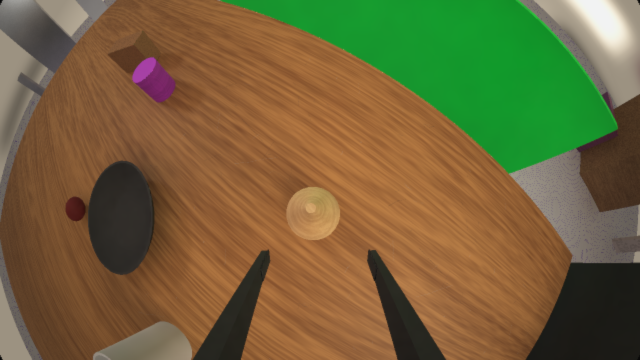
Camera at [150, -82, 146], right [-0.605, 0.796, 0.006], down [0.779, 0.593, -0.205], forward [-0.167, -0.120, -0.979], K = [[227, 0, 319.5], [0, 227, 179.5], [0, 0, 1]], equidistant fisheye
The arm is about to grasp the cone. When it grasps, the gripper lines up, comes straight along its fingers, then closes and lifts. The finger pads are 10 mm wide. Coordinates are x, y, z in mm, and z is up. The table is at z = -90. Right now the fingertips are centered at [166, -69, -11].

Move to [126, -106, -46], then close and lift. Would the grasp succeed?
No.
